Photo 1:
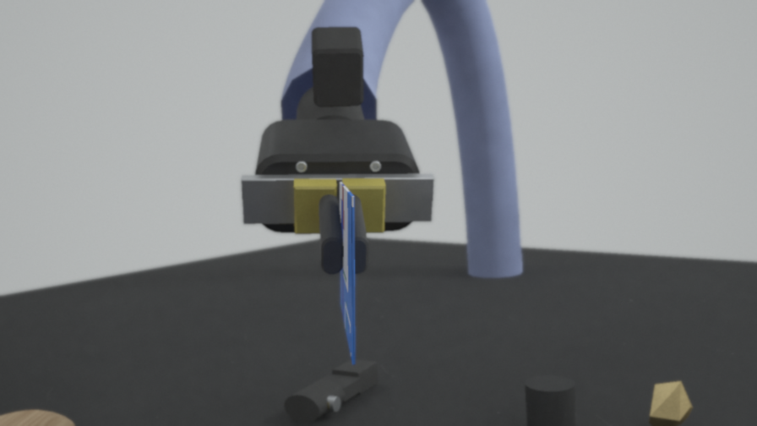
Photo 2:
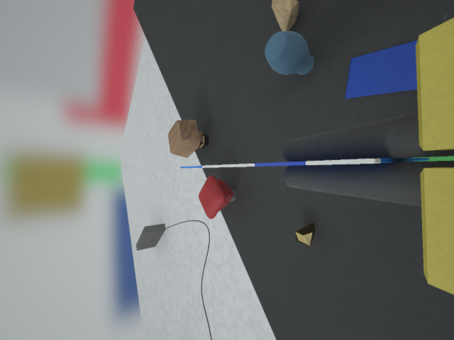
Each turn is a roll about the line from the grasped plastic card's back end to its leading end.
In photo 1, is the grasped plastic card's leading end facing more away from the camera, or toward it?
Toward
